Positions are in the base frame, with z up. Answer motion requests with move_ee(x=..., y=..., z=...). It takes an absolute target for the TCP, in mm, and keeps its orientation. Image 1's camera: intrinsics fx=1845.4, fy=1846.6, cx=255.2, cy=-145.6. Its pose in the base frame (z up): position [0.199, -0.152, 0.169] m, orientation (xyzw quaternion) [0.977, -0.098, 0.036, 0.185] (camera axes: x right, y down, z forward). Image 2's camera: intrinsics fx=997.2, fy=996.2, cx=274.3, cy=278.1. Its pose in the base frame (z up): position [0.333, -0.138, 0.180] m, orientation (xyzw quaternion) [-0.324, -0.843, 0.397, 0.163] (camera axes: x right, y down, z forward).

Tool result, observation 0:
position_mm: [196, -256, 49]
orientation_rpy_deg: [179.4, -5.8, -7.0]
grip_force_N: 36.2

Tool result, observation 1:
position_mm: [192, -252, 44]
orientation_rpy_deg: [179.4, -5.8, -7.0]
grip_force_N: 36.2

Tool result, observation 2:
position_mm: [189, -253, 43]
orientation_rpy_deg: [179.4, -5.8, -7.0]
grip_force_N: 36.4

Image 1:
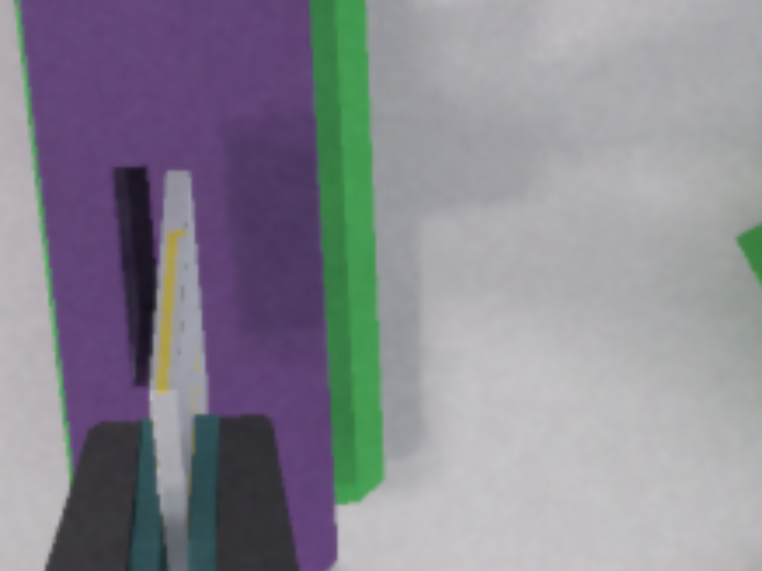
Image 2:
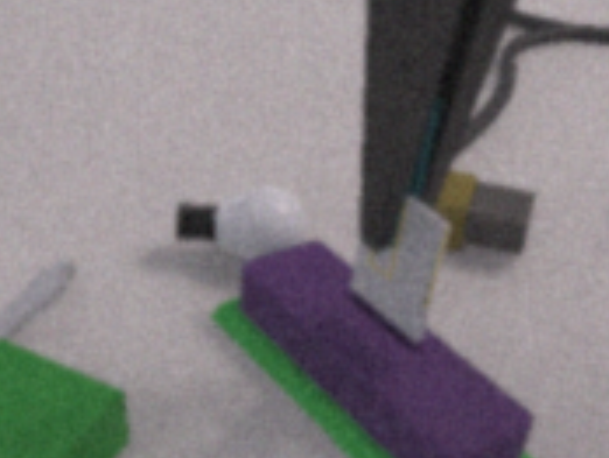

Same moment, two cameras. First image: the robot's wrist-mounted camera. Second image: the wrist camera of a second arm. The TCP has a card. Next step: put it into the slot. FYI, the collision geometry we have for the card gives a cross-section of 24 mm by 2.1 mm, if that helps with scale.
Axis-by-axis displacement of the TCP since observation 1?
[-3, -1, -1]
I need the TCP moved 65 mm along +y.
move_ee(x=189, y=-188, z=43)
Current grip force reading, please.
36.4 N
